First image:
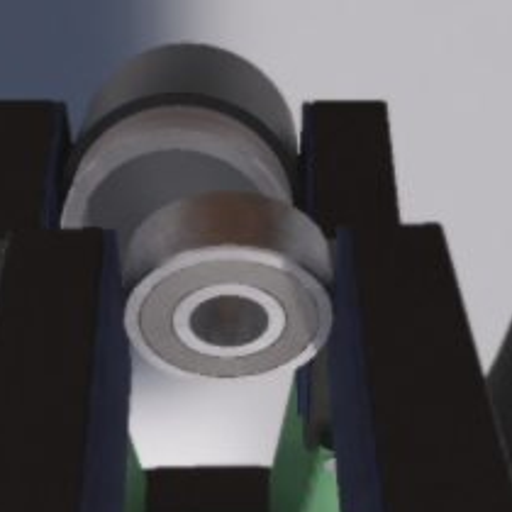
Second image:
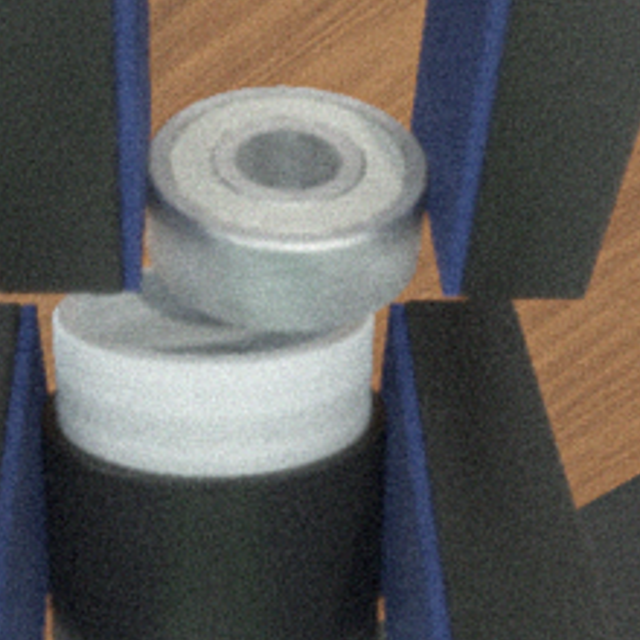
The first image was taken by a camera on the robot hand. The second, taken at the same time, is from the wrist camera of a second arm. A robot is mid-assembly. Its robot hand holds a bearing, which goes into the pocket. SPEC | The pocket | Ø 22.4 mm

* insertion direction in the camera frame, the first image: [-0.03, -0.43, 0.90]
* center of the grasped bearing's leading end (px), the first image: (228, 265)
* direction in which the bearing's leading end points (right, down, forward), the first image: [-0.04, -0.73, 0.68]
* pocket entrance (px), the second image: (213, 307)
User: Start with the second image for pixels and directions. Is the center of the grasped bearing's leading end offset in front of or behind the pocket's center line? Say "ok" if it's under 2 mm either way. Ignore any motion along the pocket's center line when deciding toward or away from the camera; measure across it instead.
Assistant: ok
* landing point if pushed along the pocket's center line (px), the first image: (228, 244)
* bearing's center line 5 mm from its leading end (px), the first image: (228, 300)
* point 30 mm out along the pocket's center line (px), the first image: (160, 381)
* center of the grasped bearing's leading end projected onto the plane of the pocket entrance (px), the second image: (282, 307)
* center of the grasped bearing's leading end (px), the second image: (283, 241)
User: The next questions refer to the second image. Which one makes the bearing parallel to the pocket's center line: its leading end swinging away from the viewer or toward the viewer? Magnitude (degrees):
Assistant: 21° toward
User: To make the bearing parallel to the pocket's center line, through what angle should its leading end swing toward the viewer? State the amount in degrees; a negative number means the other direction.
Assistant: +21
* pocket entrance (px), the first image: (178, 242)
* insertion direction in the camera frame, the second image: [0.00, 0.93, 0.36]
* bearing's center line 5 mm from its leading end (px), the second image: (286, 191)
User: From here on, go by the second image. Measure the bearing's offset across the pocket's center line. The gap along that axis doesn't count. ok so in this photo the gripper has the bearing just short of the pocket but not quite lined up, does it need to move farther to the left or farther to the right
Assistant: farther to the left
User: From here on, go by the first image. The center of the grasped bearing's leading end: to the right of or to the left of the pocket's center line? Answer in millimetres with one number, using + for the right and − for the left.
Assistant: +5.7
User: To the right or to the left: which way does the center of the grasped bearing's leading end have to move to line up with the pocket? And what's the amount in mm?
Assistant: 5.7 mm left
